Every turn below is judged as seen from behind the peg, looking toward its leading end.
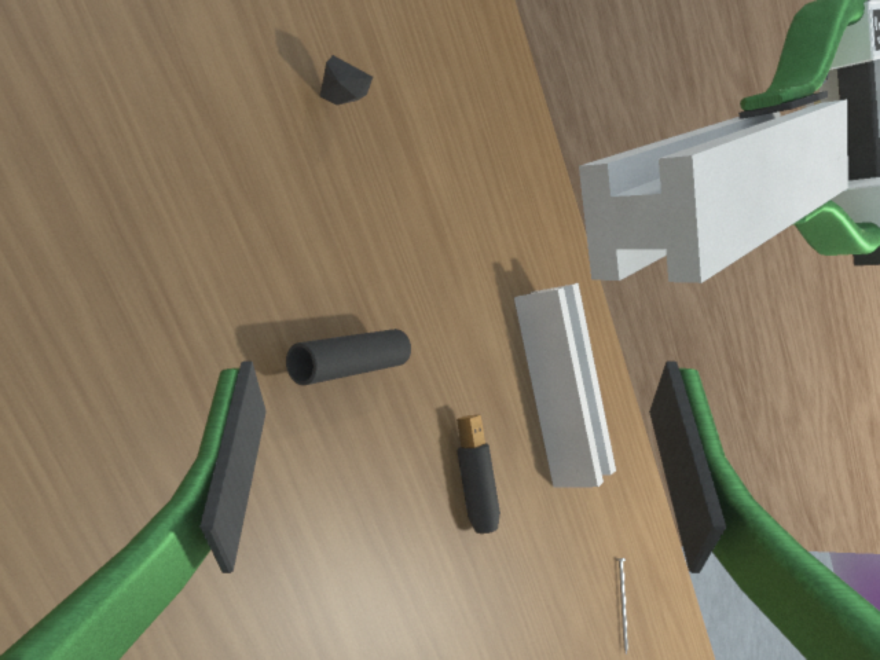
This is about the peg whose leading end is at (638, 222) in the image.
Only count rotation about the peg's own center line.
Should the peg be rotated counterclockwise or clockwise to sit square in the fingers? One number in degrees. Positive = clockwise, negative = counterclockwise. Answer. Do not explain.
+4
